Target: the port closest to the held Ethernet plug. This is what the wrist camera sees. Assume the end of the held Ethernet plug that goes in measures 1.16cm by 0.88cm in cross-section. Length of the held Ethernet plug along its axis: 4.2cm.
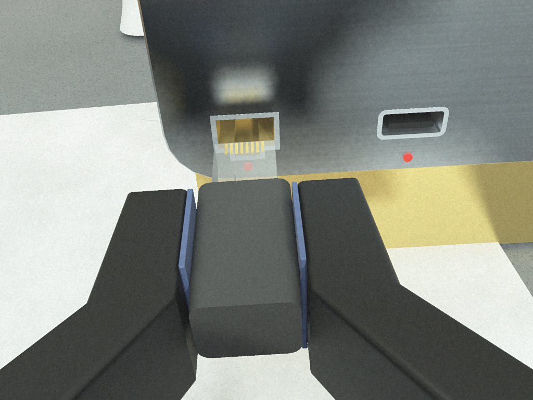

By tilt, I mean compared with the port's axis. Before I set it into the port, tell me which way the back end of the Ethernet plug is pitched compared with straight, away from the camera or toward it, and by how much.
Away from the camera by 2°

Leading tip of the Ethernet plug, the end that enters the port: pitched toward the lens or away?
Toward the lens
